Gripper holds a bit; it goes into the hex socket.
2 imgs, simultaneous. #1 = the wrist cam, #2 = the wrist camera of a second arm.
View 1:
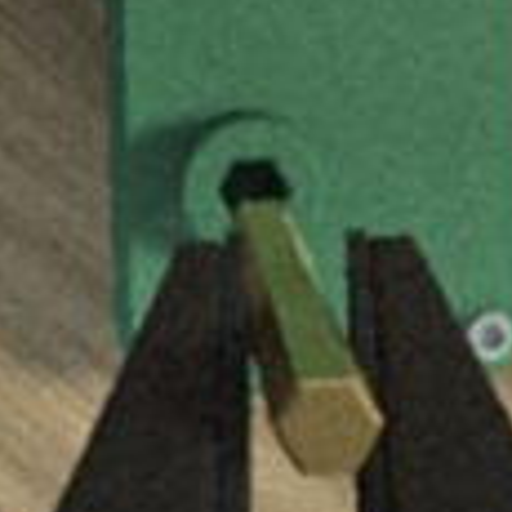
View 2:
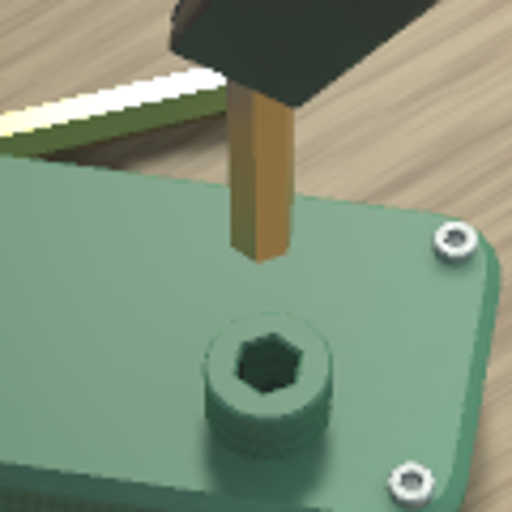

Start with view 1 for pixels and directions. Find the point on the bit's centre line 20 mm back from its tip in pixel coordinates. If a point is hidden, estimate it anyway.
(281, 295)
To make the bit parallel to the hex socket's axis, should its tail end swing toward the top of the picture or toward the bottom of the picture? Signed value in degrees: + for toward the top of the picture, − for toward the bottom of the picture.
0
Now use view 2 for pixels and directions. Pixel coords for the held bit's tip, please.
(262, 239)
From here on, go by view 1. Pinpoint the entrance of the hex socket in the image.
(252, 192)
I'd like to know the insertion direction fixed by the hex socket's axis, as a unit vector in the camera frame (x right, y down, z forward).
[-0.11, -0.06, 0.99]
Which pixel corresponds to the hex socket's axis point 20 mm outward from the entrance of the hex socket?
(267, 242)
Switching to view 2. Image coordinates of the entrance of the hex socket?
(268, 364)
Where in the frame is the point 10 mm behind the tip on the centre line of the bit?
(261, 158)
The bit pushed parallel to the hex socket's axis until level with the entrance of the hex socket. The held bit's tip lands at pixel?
(262, 367)
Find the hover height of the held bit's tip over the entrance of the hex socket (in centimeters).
1.87
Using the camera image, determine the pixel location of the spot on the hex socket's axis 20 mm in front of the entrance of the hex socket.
(268, 225)
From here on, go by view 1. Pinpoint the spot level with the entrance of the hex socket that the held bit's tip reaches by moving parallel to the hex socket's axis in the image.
(245, 187)
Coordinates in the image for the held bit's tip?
(259, 233)
